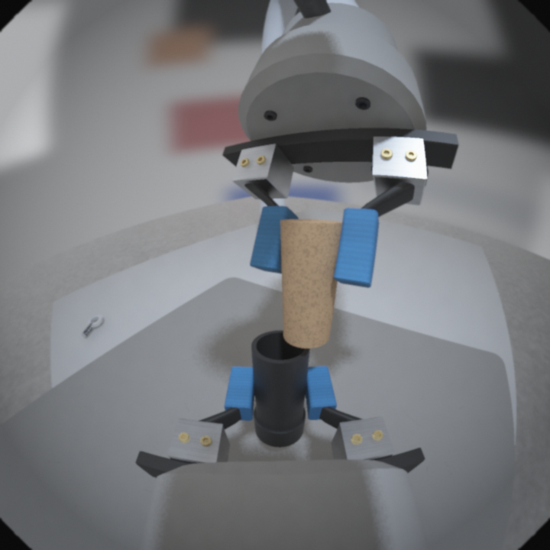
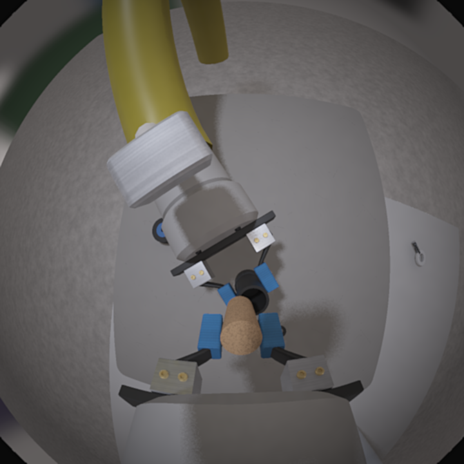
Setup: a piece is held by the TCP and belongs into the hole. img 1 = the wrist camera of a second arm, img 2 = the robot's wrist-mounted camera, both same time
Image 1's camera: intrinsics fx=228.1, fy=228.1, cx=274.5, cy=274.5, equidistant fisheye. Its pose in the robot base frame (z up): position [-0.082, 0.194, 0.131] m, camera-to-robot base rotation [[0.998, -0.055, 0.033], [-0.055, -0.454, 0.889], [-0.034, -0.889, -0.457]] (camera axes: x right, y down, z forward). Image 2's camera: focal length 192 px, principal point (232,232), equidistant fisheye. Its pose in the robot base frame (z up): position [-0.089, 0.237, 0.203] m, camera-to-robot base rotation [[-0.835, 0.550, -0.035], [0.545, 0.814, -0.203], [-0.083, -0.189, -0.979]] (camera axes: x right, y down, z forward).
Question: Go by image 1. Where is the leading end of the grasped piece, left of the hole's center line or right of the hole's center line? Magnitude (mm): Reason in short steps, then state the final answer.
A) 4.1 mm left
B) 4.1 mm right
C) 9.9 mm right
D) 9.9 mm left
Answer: Tip at (306,335), hole at (280,345)
Gap along the axis ≈ 6.1 mm
Pushed straight in, it lands at (305,348)
Its miss has a component of 25.0 px right
Scale that way ≈ 2.53 px/mm
Offset = 25.0 / 2.53 = 9.9 mm
Answer: C
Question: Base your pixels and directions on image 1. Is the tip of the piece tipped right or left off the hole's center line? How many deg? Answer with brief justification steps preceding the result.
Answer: Tip at (306,335)
30 mm back along its center line: (310,257)
If it were straight, that would be at (310,257)
The difference has a component of 0.0 px left
At about 2.99 px/mm, that's 0.0 / 2.99 = 0.0 mm
Its tail end leans asin(0.0 / 30) = 0° that way
Answer: 0 degrees
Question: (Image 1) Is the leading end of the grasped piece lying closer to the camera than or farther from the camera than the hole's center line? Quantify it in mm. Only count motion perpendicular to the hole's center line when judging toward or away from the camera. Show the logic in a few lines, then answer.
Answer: Image 1: tip at (306,335), hole at (280,345)
Image 2: tip at (239,308), hole at (253,301)
Let g be the gap along the axis, d the offset away from image 1's camera, and s the offset to the right in image 1
s ≈ 9.9 mm
In image 1 it looks 3.8 mm out along the axis: 0.82 g + 0.57 d - 0.04 s = 3.8
In image 2 it looks 2.3 mm out along the axis: 0.34 g + 0.92 d + 0.17 s = 2.3
Solving: g = 6.3 mm, d = -1.6 mm
Answer: 1.6 mm closer
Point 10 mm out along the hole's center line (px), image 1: (280,323)
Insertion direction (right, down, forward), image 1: [0.00, 0.96, 0.29]
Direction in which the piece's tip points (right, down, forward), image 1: [0.00, 0.96, 0.29]
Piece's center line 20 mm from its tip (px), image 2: (240,320)
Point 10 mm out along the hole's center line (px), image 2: (254,306)
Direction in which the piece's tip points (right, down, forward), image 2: [0.02, 0.02, 1.00]
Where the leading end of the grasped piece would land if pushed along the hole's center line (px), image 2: (239,304)
